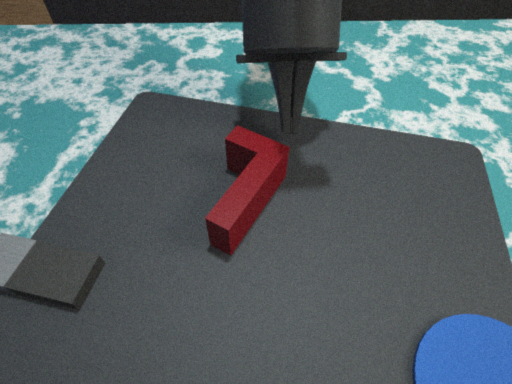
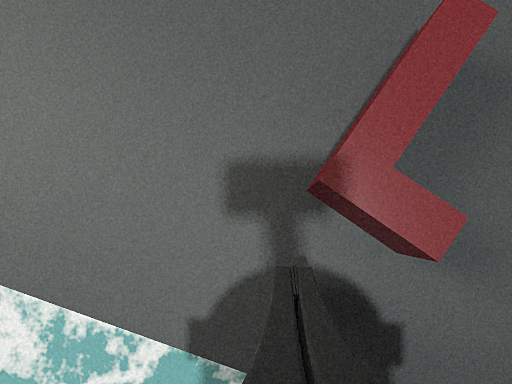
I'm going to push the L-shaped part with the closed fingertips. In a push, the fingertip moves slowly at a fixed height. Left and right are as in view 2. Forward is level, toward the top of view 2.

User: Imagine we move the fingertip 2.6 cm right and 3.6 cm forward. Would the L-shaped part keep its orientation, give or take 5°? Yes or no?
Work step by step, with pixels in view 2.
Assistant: The push goes from (292, 281) to (357, 186).
In view 2, it goes mostly up.
The center of mass is at (392, 137).
The push's line passes through the center of mass.
Pushing up, through the center of mass, slides it with almost no turn.
Answer: Yes

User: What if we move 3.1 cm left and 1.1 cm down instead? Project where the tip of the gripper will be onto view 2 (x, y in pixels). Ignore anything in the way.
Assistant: (215, 276)
